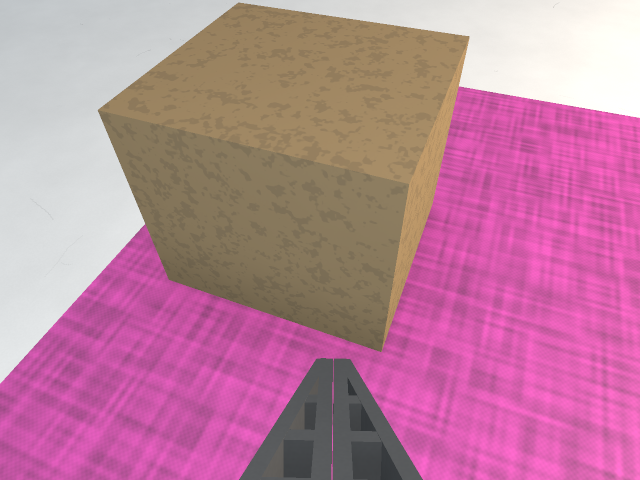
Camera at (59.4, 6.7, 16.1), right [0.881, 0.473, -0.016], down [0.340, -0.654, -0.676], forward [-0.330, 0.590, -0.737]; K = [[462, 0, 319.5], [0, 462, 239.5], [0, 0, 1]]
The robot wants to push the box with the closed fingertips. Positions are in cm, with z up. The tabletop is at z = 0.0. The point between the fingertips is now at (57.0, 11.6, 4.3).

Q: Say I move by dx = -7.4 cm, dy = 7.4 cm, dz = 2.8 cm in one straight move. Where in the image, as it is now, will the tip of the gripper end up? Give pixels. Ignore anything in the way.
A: (245, 95)

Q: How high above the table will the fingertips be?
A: 7.1 cm

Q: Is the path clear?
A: No.

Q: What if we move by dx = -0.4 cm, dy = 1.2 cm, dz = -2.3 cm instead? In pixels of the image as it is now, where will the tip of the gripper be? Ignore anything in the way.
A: (339, 380)
